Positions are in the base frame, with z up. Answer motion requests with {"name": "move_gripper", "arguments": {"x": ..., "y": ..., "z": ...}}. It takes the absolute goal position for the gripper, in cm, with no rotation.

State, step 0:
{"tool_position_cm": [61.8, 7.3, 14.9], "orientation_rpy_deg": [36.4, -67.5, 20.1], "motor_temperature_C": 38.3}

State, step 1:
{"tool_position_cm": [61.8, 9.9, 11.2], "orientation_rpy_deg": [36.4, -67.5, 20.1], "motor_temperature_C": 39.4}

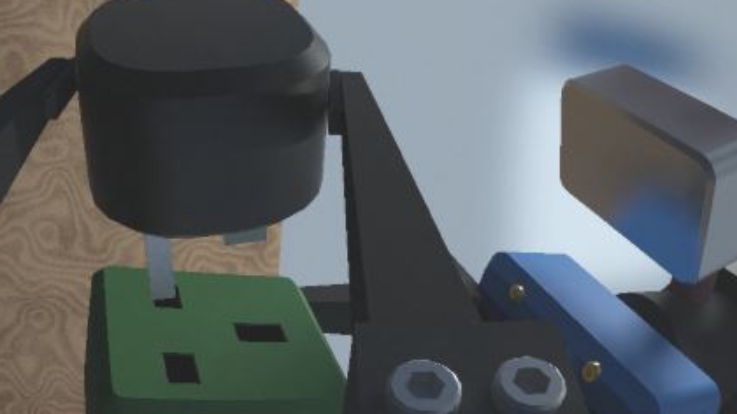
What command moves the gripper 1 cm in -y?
{"name": "move_gripper", "arguments": {"x": 61.8, "y": 8.9, "z": 11.2}}
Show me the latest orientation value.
[36.4, -67.5, 20.1]
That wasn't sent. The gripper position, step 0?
[61.8, 7.3, 14.9]
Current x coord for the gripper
61.8
